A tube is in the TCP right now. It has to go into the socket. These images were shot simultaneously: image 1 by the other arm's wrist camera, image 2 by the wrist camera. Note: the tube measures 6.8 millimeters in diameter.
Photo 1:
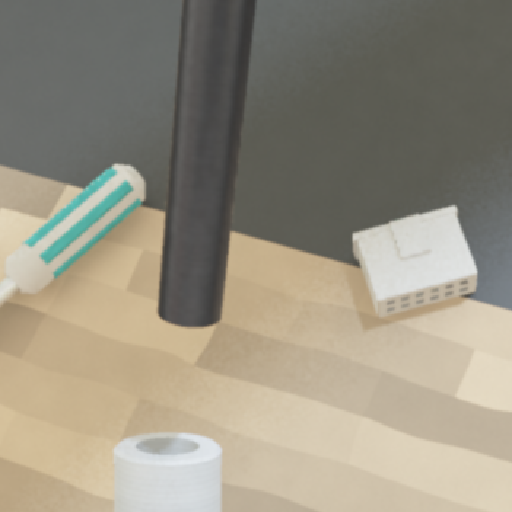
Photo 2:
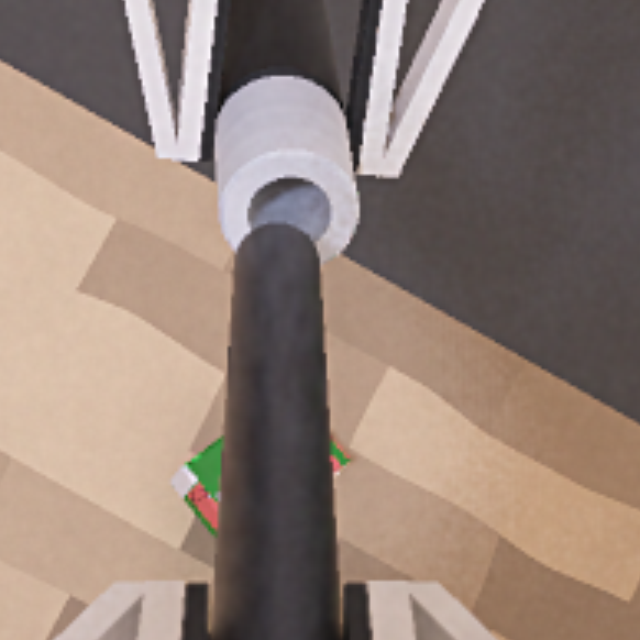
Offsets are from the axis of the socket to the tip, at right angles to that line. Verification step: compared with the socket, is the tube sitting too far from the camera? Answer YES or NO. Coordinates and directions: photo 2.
NO
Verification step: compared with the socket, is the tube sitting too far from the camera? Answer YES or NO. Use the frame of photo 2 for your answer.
NO
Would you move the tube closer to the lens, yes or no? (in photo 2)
No
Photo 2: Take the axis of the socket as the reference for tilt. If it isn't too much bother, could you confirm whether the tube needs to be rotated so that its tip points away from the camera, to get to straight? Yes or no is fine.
No
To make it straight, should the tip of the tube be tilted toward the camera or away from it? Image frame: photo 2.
The tip should be tilted 16° toward the camera.
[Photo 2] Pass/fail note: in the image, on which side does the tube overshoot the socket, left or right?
Left
